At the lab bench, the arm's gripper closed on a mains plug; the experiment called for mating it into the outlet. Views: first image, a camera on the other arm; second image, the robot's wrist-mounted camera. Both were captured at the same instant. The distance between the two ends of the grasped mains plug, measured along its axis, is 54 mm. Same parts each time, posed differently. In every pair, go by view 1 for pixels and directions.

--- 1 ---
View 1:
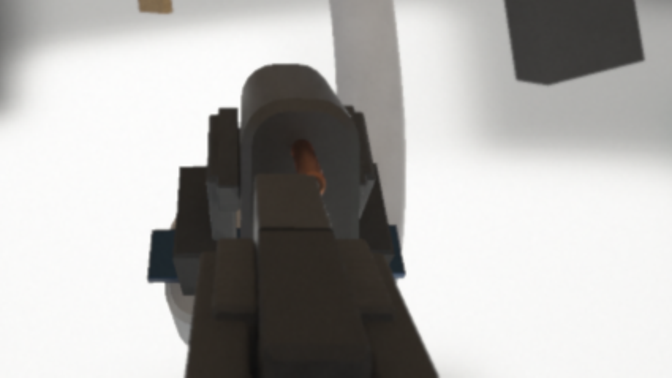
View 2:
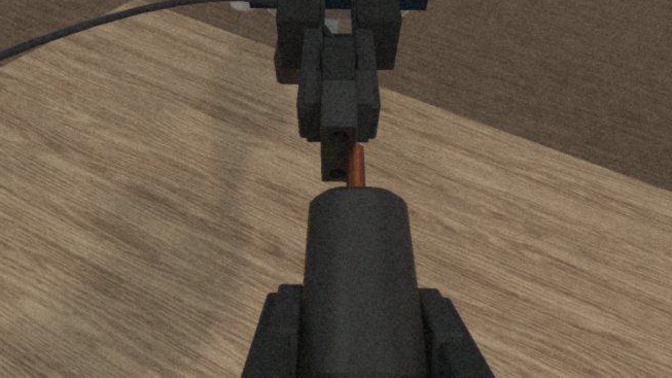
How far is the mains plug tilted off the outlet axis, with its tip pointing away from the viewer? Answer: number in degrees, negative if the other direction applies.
0
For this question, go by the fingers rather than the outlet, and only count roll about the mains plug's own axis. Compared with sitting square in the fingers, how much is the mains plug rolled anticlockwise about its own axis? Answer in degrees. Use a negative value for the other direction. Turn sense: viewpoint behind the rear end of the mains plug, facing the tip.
+1
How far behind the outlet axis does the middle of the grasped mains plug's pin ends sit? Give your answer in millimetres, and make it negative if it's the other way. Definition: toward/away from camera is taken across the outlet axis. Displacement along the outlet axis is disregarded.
-1.6
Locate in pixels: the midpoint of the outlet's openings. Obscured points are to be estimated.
(284, 261)
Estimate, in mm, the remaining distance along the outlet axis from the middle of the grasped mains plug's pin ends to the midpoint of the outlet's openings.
1.3 mm

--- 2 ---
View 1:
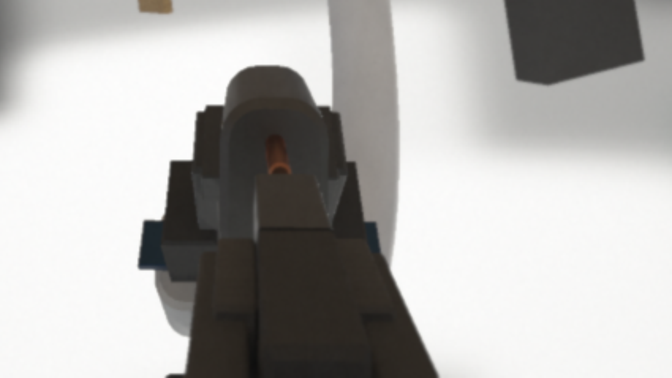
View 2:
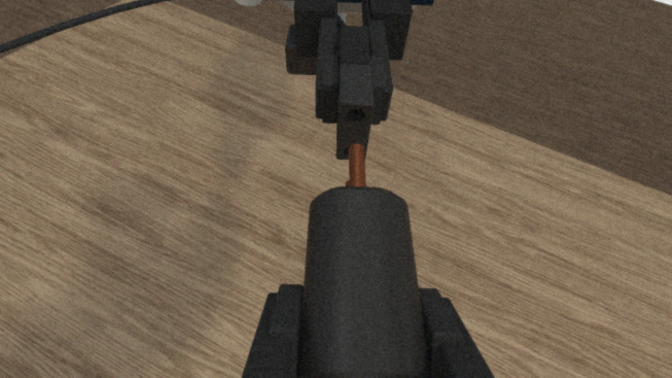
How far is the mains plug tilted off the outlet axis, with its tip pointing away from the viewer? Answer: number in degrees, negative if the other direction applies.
0
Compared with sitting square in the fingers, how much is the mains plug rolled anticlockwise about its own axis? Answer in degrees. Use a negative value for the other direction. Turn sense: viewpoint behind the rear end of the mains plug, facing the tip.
0
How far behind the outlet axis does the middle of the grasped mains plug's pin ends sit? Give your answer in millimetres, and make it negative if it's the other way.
0.0
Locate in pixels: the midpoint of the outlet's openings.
(284, 261)
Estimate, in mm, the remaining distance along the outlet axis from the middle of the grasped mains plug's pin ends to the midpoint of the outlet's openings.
11.7 mm

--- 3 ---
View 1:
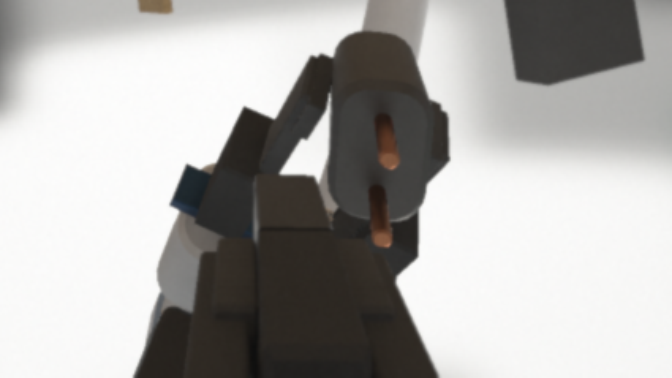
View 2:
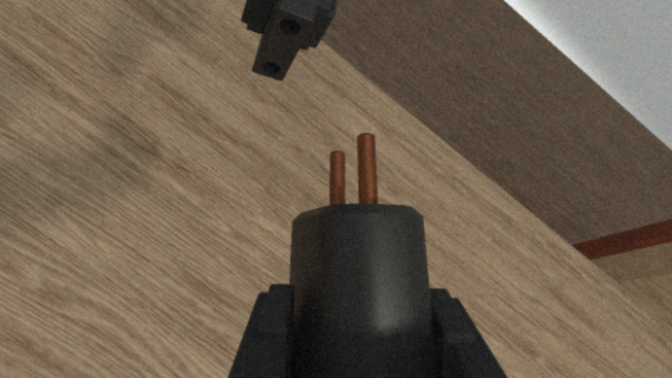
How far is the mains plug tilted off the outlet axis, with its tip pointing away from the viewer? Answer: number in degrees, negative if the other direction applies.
+8
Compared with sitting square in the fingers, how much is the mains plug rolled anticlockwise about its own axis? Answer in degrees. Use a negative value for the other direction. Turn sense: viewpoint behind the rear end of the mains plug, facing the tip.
-20
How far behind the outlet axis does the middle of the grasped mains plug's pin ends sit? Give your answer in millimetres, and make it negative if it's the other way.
+9.2
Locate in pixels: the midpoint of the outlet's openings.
(284, 261)
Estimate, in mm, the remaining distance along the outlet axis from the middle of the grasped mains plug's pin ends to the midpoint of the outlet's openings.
25.1 mm

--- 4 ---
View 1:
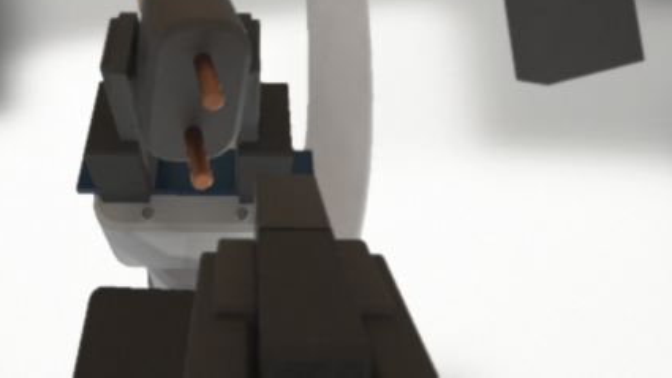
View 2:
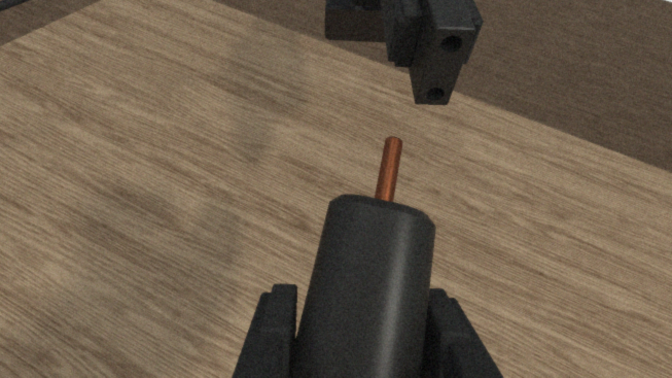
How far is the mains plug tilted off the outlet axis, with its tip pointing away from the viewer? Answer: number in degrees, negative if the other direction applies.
+18
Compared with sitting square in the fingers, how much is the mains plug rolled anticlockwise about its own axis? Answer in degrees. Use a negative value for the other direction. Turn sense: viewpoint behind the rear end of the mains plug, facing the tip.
+8
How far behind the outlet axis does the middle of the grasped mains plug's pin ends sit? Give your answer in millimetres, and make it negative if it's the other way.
-12.9
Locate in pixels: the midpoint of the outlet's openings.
(284, 261)
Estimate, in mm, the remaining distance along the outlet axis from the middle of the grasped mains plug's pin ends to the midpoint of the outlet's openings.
19.4 mm

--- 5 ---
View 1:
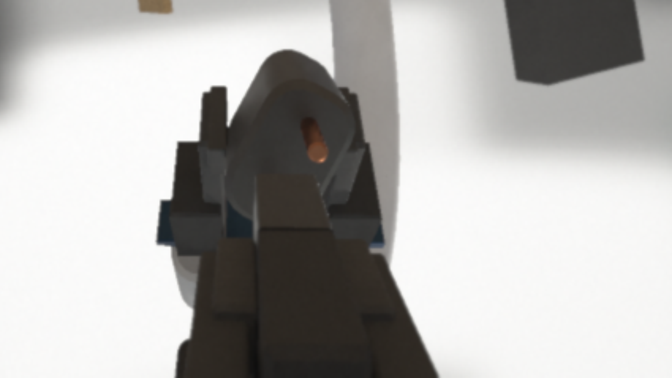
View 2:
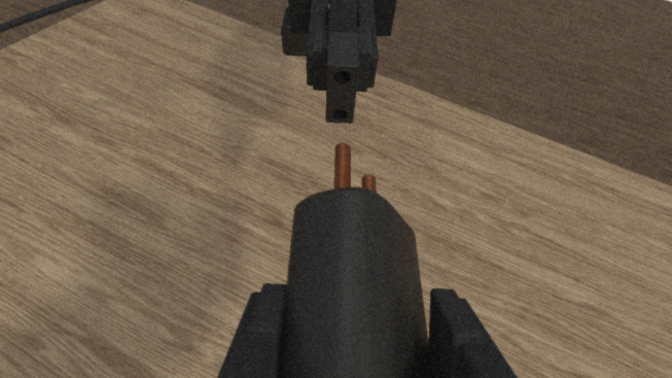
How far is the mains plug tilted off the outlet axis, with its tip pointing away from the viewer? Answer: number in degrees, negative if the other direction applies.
+2
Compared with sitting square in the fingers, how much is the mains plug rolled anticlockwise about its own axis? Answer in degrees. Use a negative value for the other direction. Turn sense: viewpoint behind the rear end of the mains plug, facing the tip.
+28
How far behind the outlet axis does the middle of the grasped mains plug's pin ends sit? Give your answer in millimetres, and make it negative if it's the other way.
+1.0
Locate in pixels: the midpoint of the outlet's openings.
(284, 261)
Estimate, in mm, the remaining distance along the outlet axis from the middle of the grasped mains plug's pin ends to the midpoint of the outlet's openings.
26.7 mm

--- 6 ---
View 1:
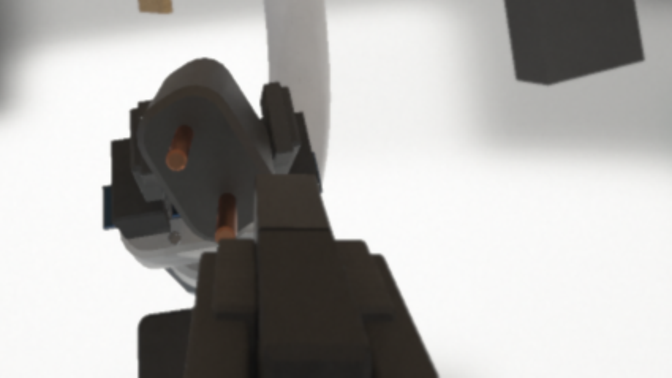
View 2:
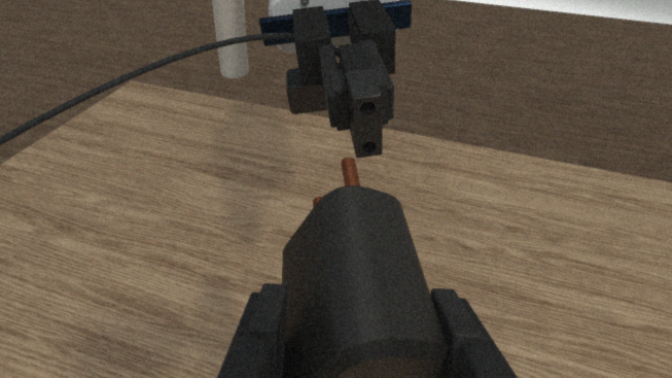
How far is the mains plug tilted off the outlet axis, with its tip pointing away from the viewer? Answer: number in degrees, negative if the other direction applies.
0
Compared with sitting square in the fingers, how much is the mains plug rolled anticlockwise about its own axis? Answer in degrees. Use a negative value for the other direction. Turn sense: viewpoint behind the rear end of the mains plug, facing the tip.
-27
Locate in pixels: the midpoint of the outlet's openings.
(284, 261)
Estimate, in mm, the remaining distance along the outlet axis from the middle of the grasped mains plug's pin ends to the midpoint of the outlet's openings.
21.9 mm
